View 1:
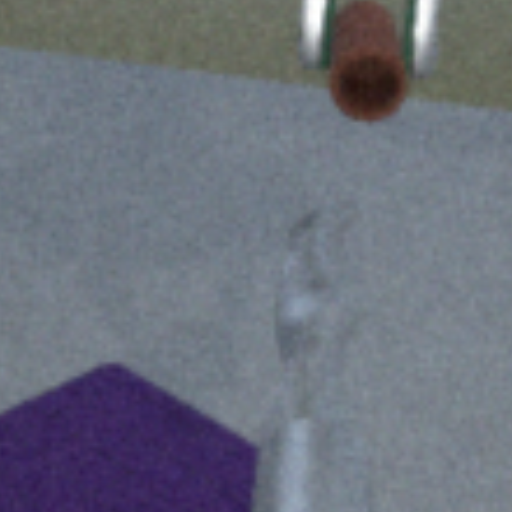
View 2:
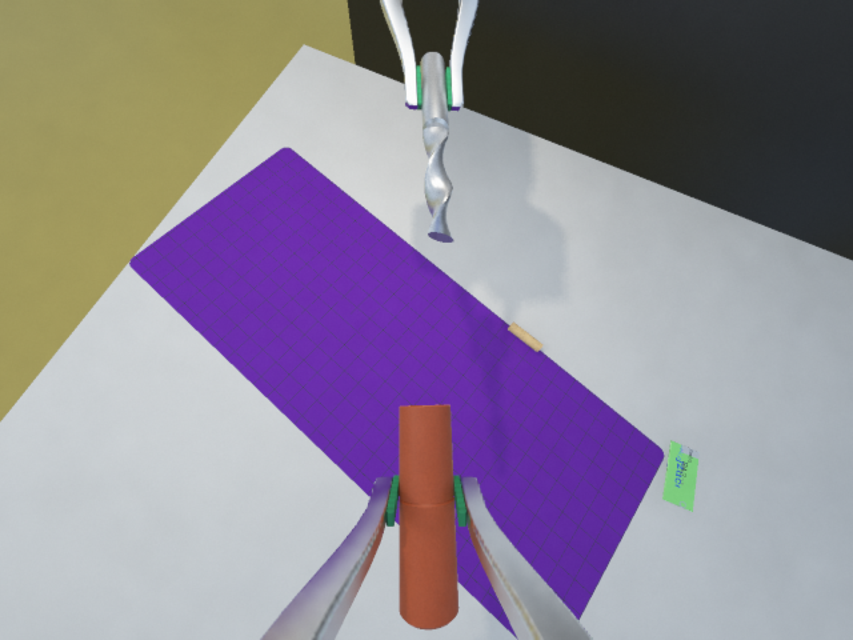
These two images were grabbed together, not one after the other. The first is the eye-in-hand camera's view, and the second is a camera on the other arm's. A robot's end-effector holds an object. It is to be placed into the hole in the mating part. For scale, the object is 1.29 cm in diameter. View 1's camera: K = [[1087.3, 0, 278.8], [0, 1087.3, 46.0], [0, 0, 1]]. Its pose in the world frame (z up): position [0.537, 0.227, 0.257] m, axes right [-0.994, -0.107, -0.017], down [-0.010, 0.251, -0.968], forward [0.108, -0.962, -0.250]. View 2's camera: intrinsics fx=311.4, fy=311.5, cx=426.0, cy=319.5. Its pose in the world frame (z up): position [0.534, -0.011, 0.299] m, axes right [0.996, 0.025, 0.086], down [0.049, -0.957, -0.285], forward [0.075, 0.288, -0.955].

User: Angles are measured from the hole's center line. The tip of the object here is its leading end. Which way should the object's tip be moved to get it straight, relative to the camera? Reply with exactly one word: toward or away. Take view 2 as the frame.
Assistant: away
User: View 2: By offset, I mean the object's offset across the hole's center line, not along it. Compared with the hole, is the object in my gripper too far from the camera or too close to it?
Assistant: It's too far from the camera.
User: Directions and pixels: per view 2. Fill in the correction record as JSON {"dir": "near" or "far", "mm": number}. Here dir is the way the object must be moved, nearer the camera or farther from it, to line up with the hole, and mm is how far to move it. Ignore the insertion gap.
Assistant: {"dir": "near", "mm": 6.6}
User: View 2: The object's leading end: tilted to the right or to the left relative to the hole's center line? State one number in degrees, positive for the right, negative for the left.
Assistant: 0.5
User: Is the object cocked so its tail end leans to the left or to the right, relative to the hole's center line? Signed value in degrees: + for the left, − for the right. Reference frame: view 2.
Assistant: 0.5
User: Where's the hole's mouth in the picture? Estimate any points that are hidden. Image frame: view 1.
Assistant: (368, 84)
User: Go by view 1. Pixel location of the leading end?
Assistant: (324, 223)
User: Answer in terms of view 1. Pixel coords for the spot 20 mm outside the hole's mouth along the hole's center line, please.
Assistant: (370, 109)
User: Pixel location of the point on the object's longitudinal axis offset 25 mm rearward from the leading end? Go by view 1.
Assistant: (321, 301)
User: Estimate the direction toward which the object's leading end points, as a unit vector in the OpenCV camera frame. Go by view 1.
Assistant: [0.06, -0.29, 0.95]
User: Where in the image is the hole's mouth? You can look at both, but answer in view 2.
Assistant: (424, 405)
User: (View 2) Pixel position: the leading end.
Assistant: (441, 237)
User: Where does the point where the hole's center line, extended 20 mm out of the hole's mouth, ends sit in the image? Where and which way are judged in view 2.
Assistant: (423, 348)
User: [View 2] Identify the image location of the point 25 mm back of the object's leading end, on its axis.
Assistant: (438, 189)
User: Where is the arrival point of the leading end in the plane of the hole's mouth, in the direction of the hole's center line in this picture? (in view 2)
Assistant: (447, 404)
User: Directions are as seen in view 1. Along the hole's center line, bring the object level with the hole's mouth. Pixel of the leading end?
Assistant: (329, 108)
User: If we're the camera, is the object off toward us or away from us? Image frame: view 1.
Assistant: away from us
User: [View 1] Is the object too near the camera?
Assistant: No
